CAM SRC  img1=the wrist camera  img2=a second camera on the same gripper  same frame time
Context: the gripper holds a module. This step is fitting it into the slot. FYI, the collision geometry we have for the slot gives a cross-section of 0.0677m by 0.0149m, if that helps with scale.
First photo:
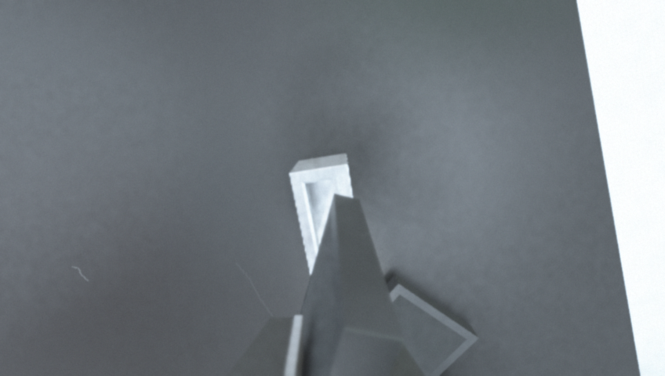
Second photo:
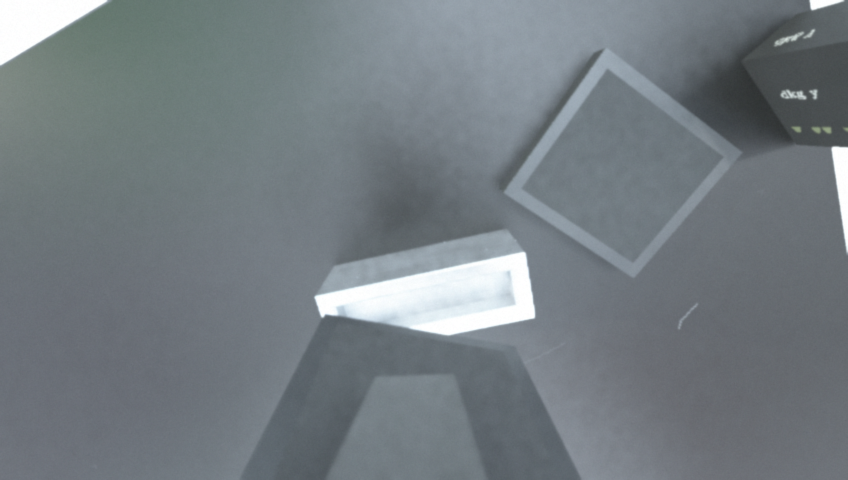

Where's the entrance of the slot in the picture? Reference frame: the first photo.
(332, 248)
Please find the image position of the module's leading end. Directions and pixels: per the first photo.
(326, 265)
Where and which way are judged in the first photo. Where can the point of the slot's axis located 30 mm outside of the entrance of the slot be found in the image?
(330, 284)
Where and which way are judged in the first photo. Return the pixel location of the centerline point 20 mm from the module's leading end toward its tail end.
(326, 296)
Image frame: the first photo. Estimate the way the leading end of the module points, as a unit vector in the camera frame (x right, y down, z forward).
[-0.02, -0.29, 0.96]
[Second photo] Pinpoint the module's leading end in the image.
(418, 343)
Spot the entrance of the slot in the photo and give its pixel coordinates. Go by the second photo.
(425, 307)
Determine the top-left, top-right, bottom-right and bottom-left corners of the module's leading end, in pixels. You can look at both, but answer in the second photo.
(324, 312), (514, 345), (507, 372), (320, 341)
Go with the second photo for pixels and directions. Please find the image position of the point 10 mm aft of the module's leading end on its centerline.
(419, 360)
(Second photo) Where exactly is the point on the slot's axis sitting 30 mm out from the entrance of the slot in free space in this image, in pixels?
(426, 354)
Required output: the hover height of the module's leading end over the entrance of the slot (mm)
20.7
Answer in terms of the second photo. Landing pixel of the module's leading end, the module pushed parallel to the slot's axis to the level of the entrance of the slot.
(419, 312)
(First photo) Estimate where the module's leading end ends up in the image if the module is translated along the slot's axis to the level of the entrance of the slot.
(328, 243)
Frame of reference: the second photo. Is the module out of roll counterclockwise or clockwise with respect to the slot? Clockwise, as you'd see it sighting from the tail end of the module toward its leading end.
clockwise
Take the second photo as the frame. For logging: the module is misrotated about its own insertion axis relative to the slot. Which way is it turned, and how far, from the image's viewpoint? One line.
clockwise 24.4 degrees
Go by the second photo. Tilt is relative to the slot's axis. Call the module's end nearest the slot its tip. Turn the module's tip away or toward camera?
toward
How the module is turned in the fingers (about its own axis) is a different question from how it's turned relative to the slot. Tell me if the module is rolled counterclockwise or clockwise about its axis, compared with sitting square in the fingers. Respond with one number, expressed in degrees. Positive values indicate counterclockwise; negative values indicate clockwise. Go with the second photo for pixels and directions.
-13.9
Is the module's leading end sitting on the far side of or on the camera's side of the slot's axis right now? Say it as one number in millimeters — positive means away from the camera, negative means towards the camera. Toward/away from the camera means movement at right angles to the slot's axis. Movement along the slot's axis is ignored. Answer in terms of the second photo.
2.2
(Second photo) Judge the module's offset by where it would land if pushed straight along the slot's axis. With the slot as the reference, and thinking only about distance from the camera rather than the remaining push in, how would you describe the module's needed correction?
Closer to the camera
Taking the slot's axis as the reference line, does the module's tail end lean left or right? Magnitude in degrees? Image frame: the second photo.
1.6° right
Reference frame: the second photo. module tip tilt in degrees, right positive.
-1.6
